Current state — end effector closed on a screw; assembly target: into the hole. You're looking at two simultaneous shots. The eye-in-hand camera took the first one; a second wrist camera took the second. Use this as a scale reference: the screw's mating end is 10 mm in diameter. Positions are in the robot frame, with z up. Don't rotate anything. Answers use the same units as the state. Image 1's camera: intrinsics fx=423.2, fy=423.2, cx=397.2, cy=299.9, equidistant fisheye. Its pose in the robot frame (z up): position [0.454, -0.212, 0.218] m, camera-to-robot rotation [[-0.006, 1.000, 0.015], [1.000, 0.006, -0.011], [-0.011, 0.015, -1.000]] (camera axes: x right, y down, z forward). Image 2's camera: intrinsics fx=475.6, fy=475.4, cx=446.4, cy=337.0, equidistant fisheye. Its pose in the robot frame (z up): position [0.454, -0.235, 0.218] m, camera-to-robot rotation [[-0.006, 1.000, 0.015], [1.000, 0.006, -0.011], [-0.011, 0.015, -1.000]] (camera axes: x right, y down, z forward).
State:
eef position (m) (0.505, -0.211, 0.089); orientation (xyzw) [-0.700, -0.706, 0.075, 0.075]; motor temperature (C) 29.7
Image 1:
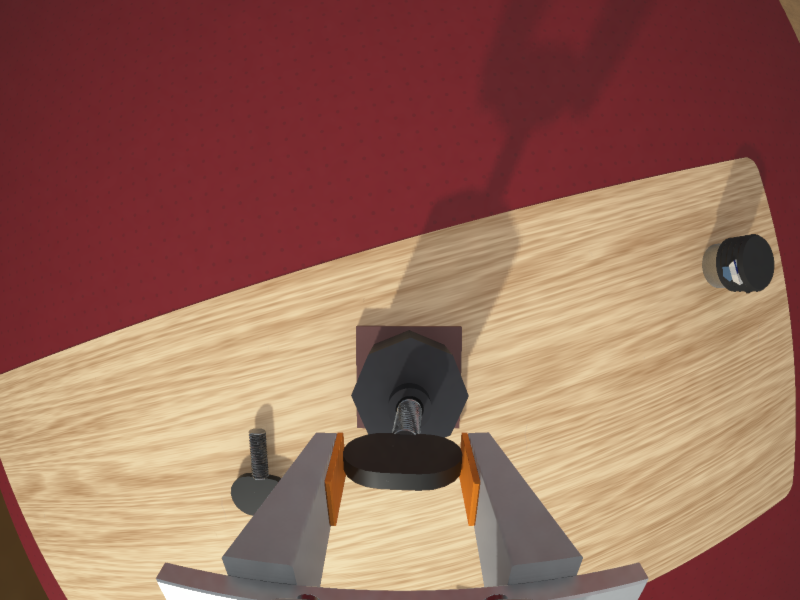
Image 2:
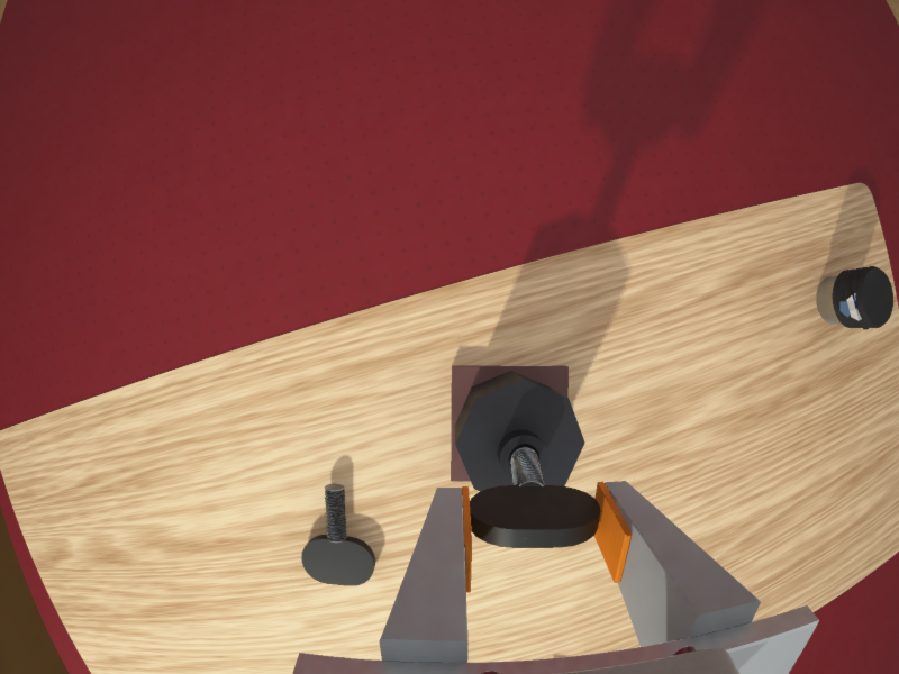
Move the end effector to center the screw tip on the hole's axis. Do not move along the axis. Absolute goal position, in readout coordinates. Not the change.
(0.505, -0.211, 0.089)
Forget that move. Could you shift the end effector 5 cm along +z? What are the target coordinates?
(0.505, -0.211, 0.139)
